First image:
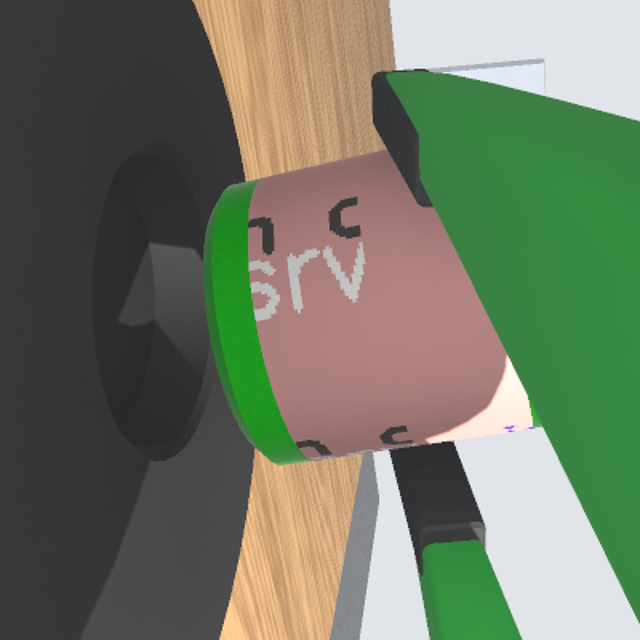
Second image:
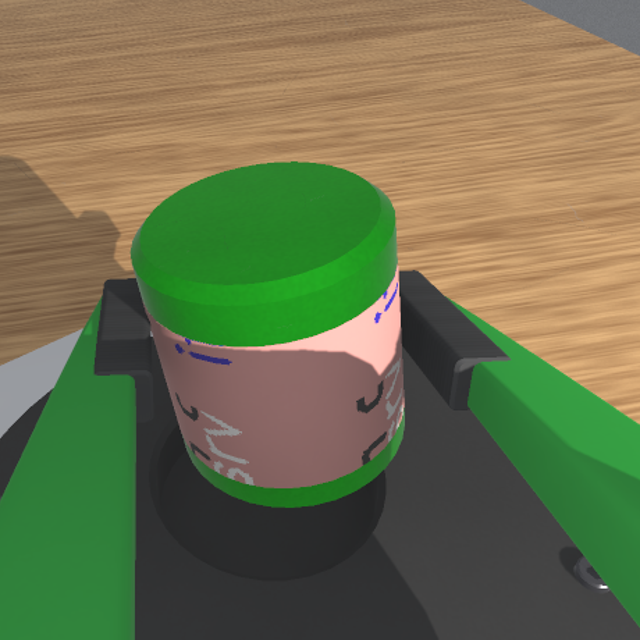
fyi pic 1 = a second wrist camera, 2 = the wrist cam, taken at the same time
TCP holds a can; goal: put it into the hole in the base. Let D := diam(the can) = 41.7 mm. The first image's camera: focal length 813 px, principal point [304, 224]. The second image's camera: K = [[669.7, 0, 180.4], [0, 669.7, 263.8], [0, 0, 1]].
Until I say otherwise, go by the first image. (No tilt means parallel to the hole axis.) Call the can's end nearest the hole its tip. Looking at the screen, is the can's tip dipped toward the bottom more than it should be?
Yes

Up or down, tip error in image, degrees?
Down 9°

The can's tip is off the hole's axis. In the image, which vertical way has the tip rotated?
Down

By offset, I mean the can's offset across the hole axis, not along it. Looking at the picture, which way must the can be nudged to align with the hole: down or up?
Up

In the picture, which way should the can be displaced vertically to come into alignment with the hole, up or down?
Up

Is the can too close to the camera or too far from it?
Too far

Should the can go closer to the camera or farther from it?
Closer

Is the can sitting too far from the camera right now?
Yes
